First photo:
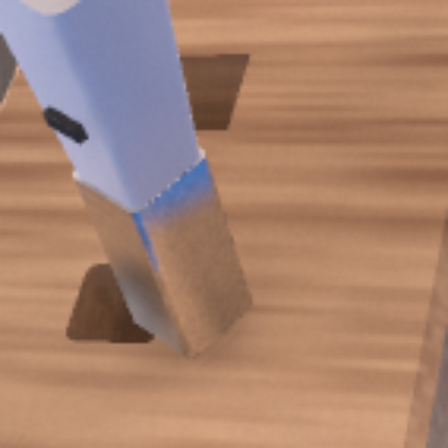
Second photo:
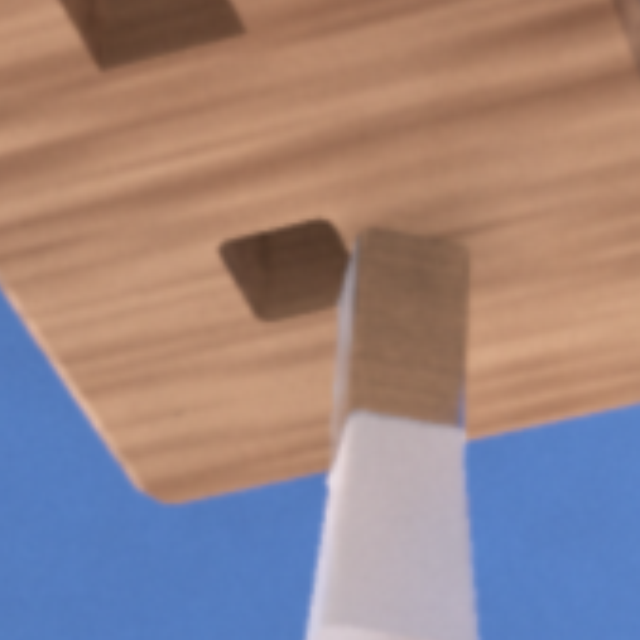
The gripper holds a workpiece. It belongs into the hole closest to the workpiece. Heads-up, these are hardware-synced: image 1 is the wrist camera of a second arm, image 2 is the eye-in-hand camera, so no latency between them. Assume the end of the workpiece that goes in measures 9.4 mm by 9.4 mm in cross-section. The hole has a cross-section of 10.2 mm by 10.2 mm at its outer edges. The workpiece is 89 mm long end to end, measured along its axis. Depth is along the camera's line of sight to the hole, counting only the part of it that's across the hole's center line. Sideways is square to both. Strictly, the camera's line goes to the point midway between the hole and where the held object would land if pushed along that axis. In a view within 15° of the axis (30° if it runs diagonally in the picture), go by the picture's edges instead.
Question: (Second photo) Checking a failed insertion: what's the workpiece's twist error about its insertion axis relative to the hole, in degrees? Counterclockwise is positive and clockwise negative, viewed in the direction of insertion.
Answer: -32°
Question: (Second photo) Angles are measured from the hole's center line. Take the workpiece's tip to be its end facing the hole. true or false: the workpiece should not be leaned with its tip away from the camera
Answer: true
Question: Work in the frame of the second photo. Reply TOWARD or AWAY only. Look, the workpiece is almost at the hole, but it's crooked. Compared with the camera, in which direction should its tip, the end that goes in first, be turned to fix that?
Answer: TOWARD
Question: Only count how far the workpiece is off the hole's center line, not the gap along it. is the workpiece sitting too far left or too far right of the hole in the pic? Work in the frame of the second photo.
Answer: too far right
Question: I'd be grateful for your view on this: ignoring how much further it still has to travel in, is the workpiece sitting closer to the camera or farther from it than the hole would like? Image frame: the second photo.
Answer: closer
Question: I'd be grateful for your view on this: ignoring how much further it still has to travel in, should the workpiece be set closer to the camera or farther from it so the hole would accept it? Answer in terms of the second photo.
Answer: farther
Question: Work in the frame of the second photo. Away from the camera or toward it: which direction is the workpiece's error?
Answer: Toward the camera.
